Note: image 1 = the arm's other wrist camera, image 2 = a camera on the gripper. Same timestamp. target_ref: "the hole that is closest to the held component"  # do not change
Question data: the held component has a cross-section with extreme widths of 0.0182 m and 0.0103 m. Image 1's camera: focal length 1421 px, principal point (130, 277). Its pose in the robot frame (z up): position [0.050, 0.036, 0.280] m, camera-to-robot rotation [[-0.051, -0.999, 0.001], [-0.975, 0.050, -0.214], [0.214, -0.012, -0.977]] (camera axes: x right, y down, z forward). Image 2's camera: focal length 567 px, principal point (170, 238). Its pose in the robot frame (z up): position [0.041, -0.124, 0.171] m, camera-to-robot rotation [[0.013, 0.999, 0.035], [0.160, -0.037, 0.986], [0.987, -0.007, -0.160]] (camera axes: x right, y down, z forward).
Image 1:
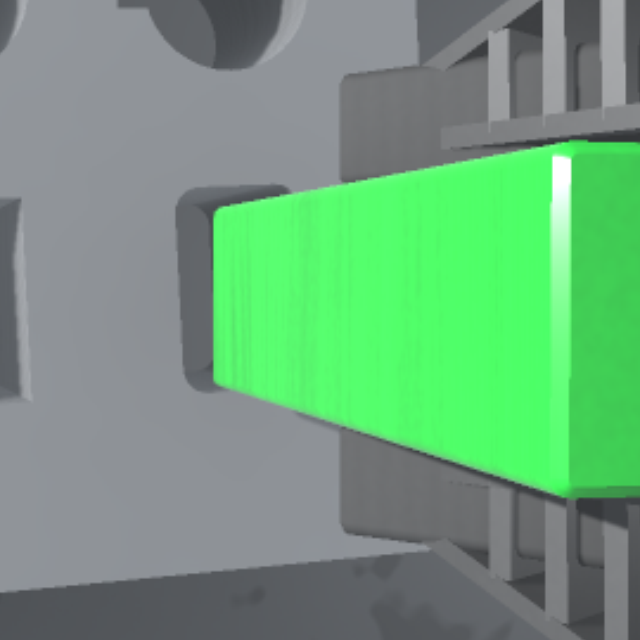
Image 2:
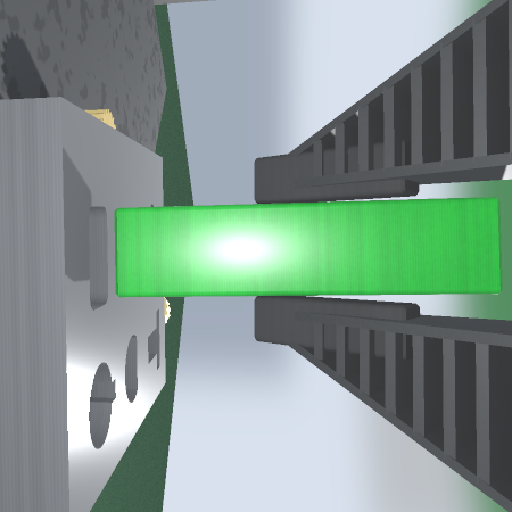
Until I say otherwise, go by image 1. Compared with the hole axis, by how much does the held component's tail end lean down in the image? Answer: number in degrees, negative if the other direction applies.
1

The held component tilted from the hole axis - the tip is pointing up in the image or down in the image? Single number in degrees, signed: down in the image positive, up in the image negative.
-1
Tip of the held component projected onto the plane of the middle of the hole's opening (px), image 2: (98, 252)
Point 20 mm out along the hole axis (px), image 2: (192, 256)

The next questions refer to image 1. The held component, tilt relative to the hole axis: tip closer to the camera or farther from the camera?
Farther

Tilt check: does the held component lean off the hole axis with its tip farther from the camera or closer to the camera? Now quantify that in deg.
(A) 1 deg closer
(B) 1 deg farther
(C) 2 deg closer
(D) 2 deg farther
D
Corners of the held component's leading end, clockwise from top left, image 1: (218, 213), (303, 214), (302, 379), (217, 379)
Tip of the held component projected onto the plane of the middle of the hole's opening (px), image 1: (247, 296)
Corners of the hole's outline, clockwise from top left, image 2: (88, 205), (106, 206), (108, 302), (90, 312)
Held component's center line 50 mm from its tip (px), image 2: (365, 247)
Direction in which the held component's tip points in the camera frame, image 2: [-0.99, 0.02, 0.13]

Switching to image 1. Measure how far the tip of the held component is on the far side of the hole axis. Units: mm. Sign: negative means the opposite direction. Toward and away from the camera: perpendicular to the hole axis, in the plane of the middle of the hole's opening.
0.6
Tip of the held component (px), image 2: (119, 252)
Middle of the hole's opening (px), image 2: (99, 256)
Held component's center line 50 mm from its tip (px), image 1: (461, 308)

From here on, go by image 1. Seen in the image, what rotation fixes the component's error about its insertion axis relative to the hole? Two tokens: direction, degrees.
anticlockwise 3

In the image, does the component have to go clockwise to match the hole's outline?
No.
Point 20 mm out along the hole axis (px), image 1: (305, 287)
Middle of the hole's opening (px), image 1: (242, 288)
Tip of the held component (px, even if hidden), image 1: (261, 296)
